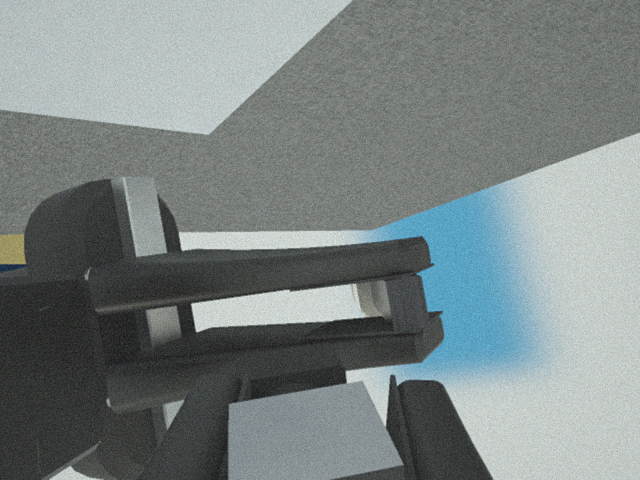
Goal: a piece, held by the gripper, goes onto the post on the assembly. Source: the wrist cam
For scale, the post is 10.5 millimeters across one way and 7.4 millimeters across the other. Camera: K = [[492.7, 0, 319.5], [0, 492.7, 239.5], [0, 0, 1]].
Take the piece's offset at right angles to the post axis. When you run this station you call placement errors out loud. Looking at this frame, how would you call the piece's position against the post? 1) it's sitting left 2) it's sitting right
1
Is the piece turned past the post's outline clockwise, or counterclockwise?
clockwise
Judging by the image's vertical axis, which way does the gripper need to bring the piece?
Up
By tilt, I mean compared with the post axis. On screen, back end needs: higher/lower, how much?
Higher, 9°
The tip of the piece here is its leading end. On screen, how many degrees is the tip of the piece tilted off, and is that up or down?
9°, up
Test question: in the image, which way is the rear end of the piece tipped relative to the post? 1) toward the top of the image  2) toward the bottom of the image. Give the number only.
2
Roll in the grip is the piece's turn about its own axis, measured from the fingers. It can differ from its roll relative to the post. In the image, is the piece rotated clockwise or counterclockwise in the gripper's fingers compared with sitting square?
counterclockwise
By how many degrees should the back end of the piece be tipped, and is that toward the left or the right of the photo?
9°, toward the left.
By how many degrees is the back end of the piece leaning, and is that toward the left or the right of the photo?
9°, toward the right.
